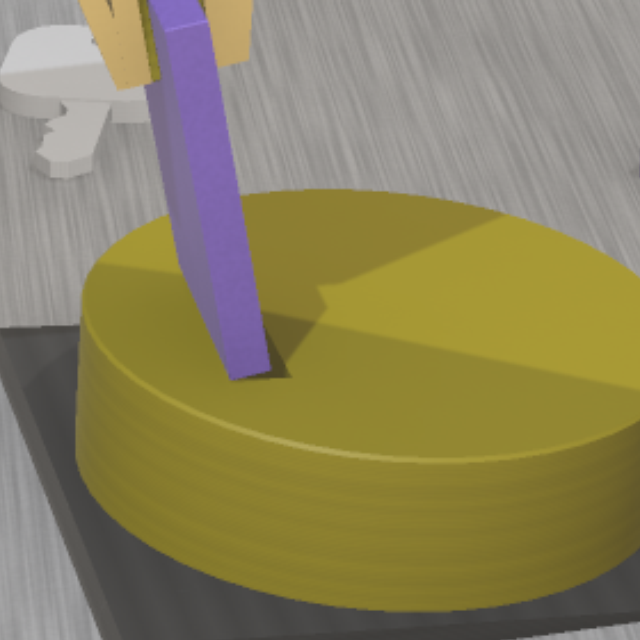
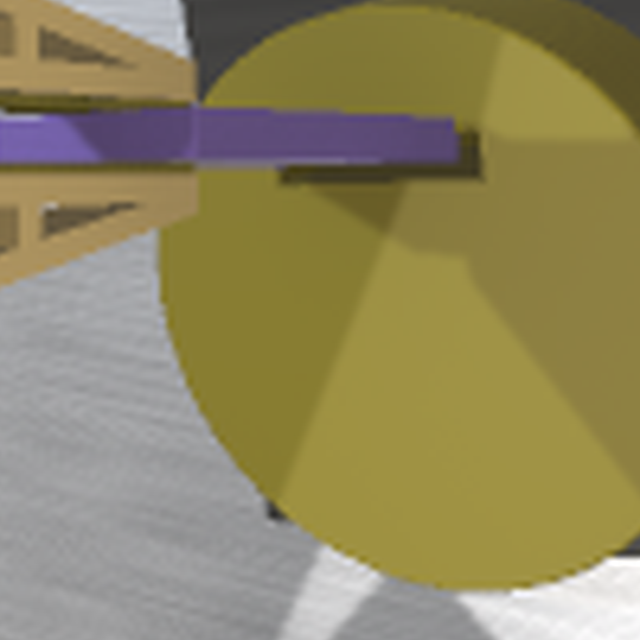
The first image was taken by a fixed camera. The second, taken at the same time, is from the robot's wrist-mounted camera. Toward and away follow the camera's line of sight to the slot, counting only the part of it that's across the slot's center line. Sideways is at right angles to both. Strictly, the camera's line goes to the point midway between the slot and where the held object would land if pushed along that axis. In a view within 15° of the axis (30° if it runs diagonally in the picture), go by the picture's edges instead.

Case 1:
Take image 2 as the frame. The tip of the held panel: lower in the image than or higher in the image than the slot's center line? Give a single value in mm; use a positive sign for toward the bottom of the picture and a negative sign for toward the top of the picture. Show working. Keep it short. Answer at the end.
Tip at [357, 143], slot at [374, 159]
Gap along the axis ≈ 1.6 mm
Pushed straight in, it lands at [364, 140]
Its miss has a component of 22.0 px toward the top of the picture
Scale that way ≈ 8.52 px/mm
Offset = 22.0 / 8.52 = 2.6 mm
So: -2.6
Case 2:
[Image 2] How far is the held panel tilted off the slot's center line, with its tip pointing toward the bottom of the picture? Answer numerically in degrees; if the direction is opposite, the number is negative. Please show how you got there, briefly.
Tip at [357, 143]
30 mm back along its center line: [192, 140]
If it were straight, that would be at [217, 208]
The difference has a component of 72.5 px toward the top of the picture
At about 9.74 px/mm, that's 72.5 / 9.74 = 7.4 mm
Its tail end leans asin(7.4 / 30) = 14° that way, so its tip points toward the bottom of the picture
So: 14
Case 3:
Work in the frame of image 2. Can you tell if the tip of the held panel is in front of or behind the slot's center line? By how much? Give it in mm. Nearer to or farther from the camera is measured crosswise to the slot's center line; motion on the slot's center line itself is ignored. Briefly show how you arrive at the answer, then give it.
Image 2: tip at [357, 143], slot at [374, 159]
Image 1: tip at [224, 317], slot at [241, 325]
Let g be the gap along the axis, d the offset away from image 2's camera, and s the offset downward in image 2
s ≈ -2.6 mm
In image 2 it looks 0.9 mm out along the axis: 0.52 g + 0.86 d + 0.01 s = 0.9
In image 1 it looks 0.8 mm out along the axis: 0.9 g - 0.36 d + 0.26 s = 0.8
Solving: g = 1.7 mm, d = 0.1 mm
So: 0.1 mm behind
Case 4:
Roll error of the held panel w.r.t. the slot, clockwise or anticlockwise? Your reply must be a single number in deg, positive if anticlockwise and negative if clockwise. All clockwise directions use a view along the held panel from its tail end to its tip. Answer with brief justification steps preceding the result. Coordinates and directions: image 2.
Across its tip, its midline runs from [356, 122] to [357, 163]
Matched to the slot, that would run from [356, 122] to [357, 163]
So it's rolled about 0°
So: 0
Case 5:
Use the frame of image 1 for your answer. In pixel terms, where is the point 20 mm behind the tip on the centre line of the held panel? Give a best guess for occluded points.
[197, 173]
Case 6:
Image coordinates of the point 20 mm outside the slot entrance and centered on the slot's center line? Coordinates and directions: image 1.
[252, 171]
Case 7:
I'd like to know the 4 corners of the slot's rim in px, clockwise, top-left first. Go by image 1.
[192, 276], [237, 274], [292, 377], [245, 379]
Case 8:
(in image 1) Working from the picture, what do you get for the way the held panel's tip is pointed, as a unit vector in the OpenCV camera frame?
[0.07, 0.77, 0.64]
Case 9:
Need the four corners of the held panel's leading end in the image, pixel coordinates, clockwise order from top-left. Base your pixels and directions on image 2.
[265, 127], [456, 117], [457, 160], [266, 166]
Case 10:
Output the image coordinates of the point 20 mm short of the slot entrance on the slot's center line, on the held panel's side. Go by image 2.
[287, 202]
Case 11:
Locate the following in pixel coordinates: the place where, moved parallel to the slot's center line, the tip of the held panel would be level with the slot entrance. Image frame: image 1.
[223, 330]
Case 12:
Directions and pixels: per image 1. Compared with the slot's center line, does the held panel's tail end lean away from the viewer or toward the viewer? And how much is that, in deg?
8° toward
